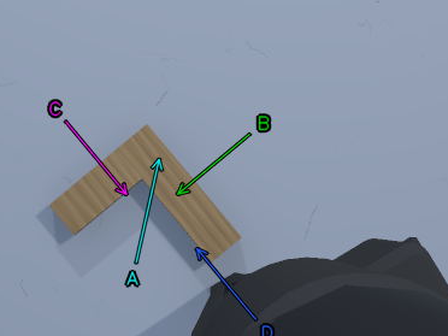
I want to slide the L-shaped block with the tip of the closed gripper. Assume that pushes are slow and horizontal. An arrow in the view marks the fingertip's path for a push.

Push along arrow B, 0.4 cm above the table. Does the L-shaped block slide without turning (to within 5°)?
No
